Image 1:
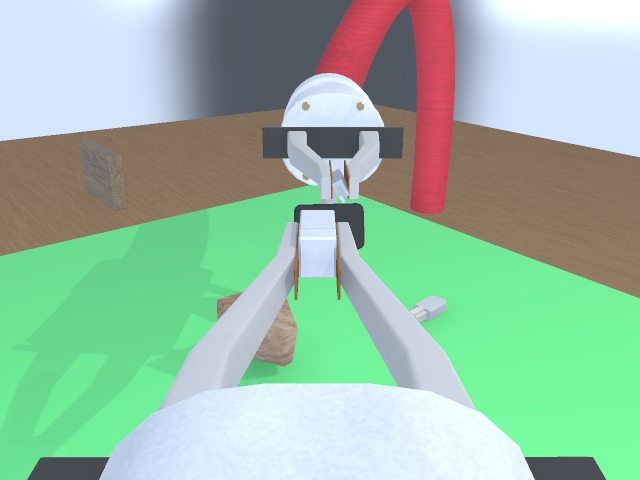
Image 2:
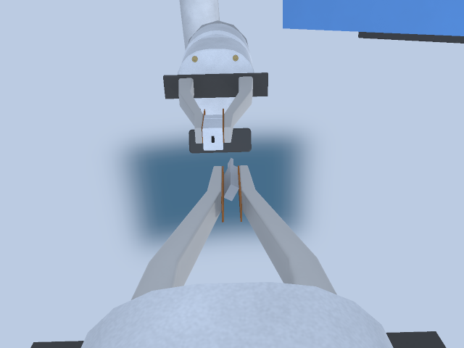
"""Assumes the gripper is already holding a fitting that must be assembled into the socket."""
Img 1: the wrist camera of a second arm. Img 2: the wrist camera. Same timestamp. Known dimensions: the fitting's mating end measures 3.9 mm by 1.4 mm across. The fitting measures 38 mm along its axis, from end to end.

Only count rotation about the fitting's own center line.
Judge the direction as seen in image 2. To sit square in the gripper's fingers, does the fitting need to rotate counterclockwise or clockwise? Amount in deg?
Counterclockwise, 27.8 degrees
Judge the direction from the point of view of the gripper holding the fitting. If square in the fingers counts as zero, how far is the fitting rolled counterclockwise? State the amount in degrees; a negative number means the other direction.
-27.8
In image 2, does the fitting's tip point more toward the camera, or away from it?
Away
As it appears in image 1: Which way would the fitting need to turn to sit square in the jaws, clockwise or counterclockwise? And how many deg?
Clockwise, 27.8 degrees
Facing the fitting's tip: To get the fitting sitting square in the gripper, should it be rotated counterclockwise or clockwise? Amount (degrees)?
Clockwise, 27.8 degrees
